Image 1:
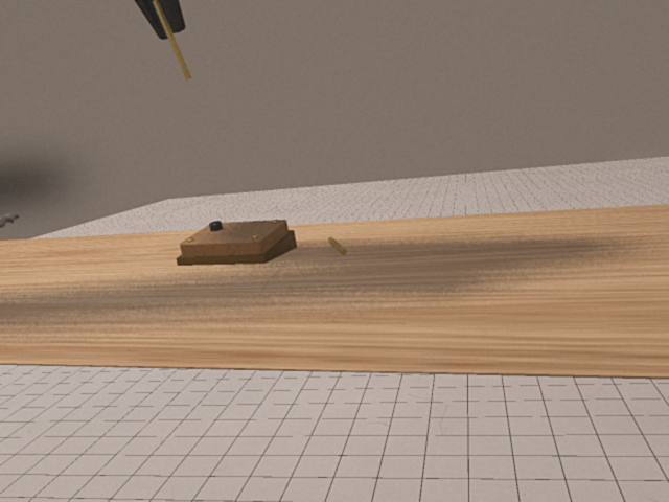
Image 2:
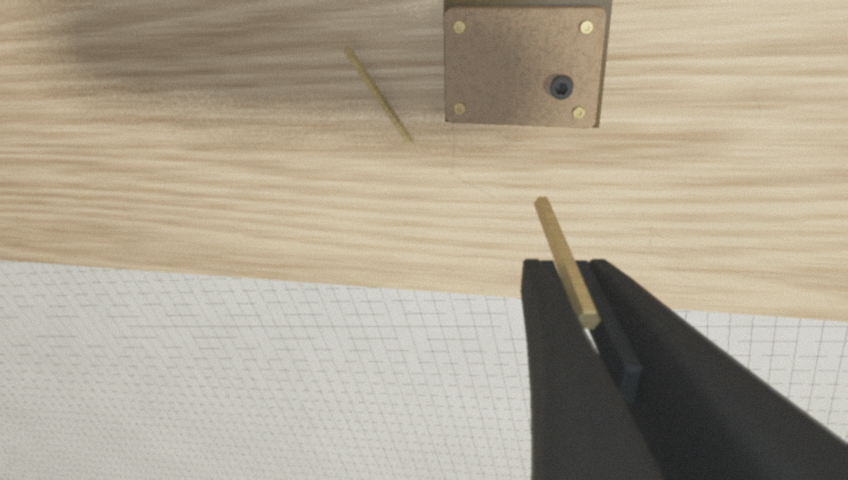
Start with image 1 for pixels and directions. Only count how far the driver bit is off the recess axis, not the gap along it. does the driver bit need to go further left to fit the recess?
yes

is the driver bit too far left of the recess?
no

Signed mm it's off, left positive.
-2.9 mm

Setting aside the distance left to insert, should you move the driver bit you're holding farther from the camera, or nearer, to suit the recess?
Nearer

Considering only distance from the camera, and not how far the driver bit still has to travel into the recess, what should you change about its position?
Move it closer to the camera

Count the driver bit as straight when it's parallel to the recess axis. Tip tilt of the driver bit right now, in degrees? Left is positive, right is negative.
-11°

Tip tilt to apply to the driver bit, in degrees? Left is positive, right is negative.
+11°

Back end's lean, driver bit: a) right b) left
b

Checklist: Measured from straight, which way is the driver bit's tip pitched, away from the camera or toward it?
The tip is pitched 7° toward the camera.
